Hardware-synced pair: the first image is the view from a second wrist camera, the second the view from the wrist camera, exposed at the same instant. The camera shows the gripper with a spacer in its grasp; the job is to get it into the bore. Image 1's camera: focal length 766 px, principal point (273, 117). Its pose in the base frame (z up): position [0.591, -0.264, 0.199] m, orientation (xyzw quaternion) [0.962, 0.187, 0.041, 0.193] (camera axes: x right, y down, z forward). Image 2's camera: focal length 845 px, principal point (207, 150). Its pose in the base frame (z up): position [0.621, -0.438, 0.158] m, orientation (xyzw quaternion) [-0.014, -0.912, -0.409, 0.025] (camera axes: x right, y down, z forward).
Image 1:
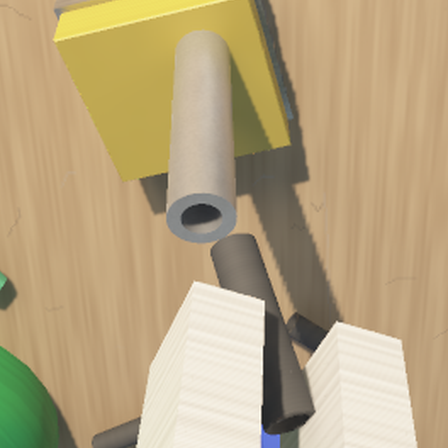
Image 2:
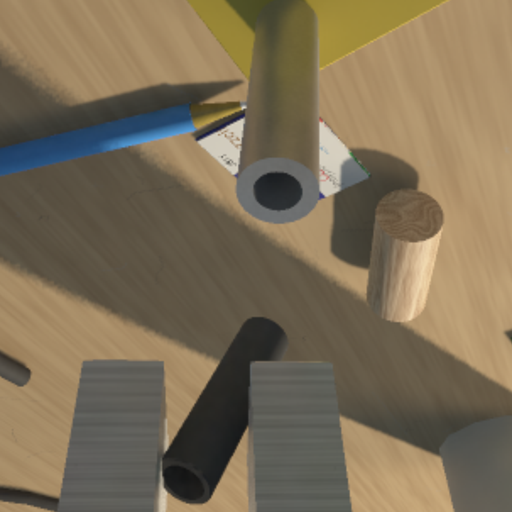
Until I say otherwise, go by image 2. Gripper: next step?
Tilt the spacer's back end 18 degrees right and 6 degrees away from the camera, pivoting on its leading end. Move the spacer 0.06 cm right and 1.31 cm toward the camera. Then guide it straight in.

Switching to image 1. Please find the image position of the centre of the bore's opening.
(201, 218)

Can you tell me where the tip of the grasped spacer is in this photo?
(233, 246)

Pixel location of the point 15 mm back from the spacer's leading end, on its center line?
(261, 334)

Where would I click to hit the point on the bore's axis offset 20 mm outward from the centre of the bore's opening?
(201, 306)

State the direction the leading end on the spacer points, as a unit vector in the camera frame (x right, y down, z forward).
[-0.31, -0.74, 0.60]

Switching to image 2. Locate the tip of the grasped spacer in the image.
(264, 337)

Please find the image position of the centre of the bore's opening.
(277, 191)

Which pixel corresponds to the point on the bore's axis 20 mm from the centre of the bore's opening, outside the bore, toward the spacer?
(272, 282)

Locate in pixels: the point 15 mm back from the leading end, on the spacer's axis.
(225, 407)

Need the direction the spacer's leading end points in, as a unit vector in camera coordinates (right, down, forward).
[0.40, -0.44, 0.80]

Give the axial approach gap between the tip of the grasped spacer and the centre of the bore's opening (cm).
1.81

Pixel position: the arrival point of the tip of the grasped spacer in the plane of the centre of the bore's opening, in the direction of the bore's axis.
(269, 253)

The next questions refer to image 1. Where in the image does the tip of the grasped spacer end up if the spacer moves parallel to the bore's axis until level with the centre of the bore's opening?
(230, 169)

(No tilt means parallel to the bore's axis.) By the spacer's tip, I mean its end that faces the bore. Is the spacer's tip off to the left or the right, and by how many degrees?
The left, 14°

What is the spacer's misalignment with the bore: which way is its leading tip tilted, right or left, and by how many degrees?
Left, 14 degrees
